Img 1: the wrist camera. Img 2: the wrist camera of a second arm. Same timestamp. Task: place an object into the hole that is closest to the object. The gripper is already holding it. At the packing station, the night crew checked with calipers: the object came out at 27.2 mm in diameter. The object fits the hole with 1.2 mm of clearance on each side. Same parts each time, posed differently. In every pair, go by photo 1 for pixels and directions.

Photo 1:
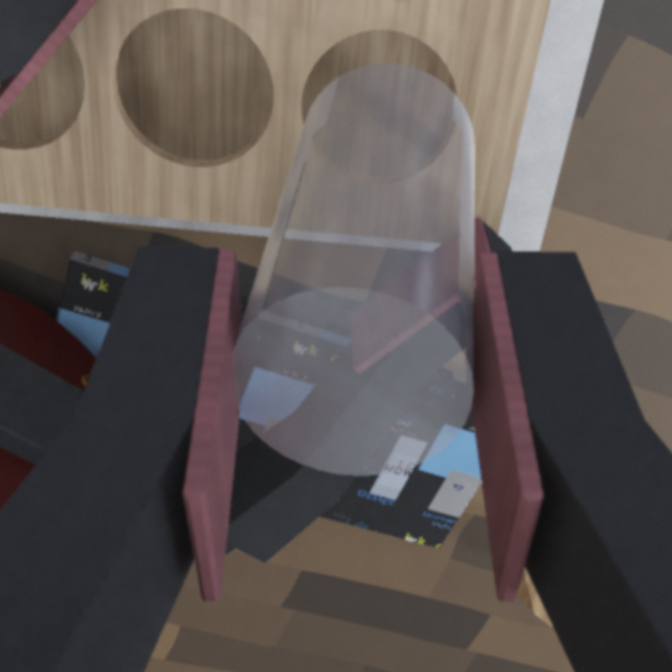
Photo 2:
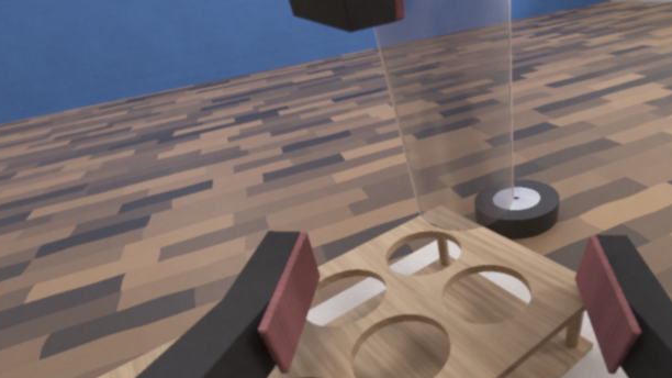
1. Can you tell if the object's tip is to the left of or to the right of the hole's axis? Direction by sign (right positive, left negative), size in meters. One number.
0.001

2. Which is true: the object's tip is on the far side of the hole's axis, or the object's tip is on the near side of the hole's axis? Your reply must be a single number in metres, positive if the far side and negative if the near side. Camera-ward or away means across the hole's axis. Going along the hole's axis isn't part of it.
-0.006

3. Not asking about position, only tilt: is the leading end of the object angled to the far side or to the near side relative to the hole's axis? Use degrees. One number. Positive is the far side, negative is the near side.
-3

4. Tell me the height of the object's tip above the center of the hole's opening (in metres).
0.031 m

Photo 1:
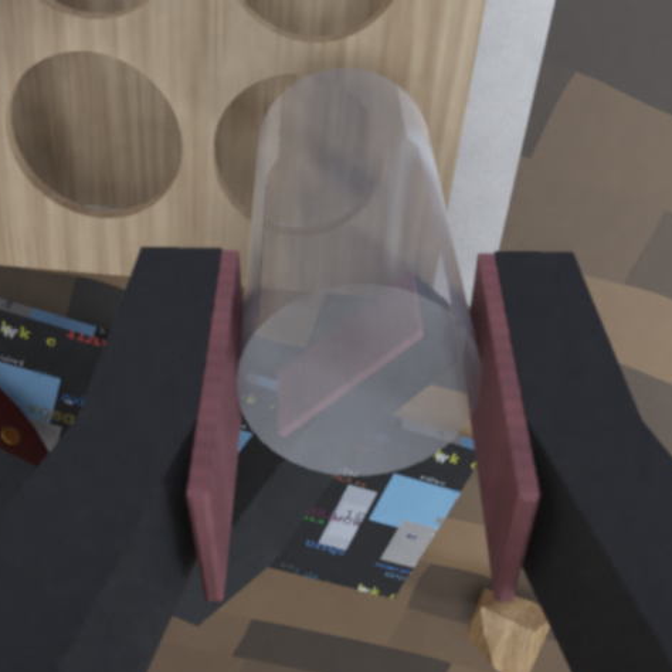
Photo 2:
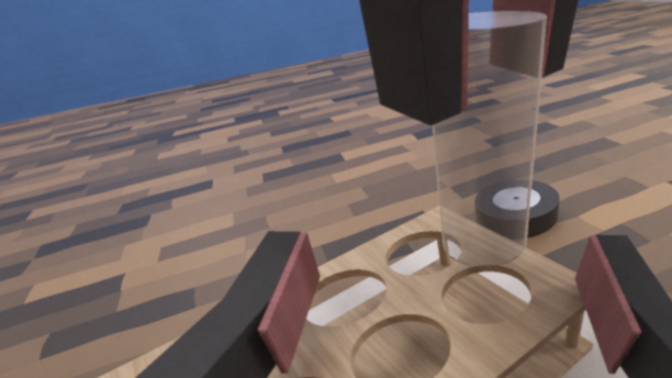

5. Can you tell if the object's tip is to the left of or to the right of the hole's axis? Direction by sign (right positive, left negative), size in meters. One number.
0.008

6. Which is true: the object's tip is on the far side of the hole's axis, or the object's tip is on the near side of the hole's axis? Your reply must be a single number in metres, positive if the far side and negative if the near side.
-0.007

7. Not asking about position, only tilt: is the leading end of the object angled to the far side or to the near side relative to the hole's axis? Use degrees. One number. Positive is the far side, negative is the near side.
-2

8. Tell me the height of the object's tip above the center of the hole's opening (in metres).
0.012 m

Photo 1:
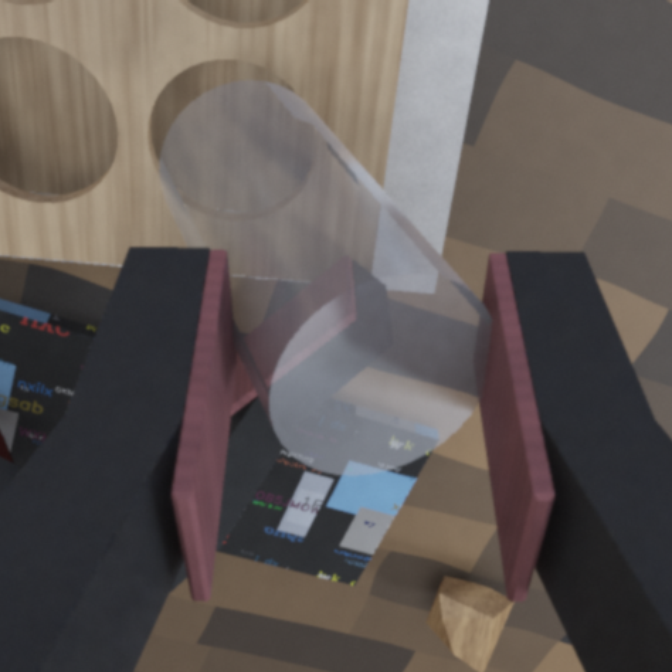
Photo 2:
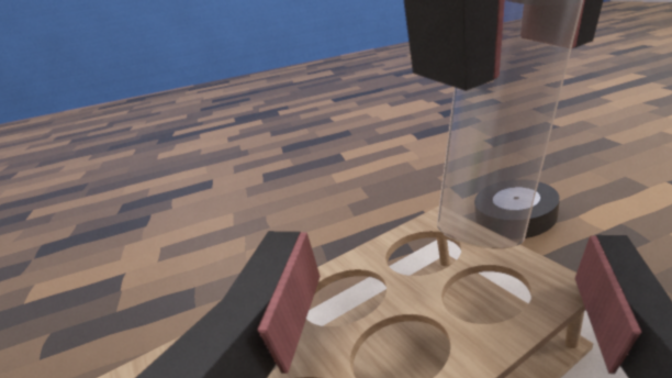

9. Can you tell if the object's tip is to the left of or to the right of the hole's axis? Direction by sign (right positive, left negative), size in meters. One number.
0.003

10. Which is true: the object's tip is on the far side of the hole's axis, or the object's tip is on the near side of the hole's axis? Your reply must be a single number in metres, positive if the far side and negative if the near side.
-0.005

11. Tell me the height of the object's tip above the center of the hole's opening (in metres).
0.019 m
